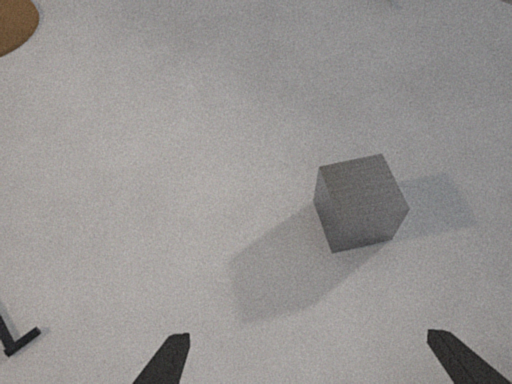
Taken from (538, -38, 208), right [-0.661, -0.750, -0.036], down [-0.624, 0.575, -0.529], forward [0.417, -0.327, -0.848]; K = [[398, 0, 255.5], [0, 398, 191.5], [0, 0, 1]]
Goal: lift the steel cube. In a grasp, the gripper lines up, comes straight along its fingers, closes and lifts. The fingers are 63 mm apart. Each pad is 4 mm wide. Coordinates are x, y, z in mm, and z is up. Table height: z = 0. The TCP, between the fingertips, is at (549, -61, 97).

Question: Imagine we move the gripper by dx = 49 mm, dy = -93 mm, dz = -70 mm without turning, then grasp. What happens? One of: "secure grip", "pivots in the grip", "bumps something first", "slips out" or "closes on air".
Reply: secure grip

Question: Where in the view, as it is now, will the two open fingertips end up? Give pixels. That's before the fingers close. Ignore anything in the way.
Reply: (296, 178) and (412, 175)

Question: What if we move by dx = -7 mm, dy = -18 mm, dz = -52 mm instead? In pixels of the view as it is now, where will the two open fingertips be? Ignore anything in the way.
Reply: (261, 350) and (426, 348)
